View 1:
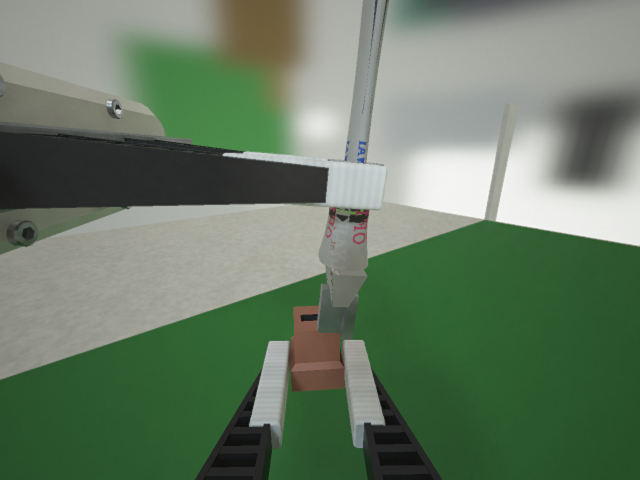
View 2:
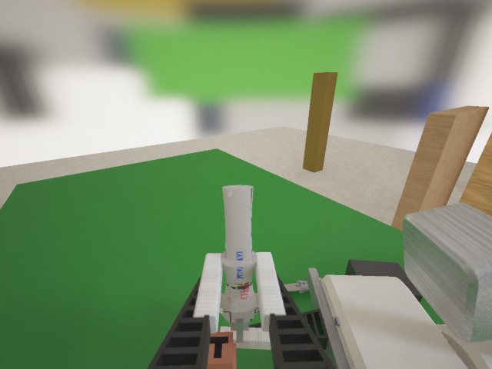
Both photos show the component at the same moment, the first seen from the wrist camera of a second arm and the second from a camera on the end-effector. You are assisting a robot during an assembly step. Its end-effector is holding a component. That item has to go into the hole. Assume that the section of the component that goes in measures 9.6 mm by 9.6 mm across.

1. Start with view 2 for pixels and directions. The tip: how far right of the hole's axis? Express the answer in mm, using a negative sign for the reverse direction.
11.6

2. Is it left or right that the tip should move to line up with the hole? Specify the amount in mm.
Left, 11.6 mm

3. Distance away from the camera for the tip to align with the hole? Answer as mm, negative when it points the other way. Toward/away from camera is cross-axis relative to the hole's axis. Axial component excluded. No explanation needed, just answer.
-3.4

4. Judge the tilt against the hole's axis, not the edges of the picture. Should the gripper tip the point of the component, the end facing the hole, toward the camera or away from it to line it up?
Away from it

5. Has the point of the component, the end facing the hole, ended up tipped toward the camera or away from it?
Toward the camera
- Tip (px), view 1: [333, 329]
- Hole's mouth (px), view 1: [315, 317]
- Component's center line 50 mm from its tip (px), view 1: [355, 156]
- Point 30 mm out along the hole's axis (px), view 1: [314, 232]
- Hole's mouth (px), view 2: [218, 346]
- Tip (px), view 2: [239, 333]
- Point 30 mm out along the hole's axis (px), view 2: [214, 308]
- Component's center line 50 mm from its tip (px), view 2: [238, 254]
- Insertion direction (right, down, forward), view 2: [0.01, 0.91, 0.42]
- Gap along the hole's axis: 2.8 mm
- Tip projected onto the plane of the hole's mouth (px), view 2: [239, 336]
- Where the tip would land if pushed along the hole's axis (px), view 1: [333, 337]

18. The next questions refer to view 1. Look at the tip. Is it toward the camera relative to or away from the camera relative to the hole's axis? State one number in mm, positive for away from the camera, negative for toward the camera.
-10.7

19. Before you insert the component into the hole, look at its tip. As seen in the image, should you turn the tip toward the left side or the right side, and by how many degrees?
The right side, 6 degrees

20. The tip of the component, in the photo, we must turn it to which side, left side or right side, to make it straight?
right
